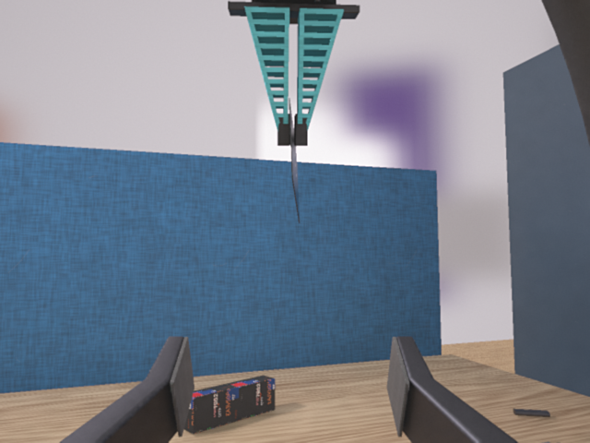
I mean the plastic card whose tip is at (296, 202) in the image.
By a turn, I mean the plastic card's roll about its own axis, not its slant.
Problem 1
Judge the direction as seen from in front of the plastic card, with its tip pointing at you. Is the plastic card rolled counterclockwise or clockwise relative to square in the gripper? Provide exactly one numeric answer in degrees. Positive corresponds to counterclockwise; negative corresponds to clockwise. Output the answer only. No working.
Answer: 8.0

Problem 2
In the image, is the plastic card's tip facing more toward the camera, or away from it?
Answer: Toward
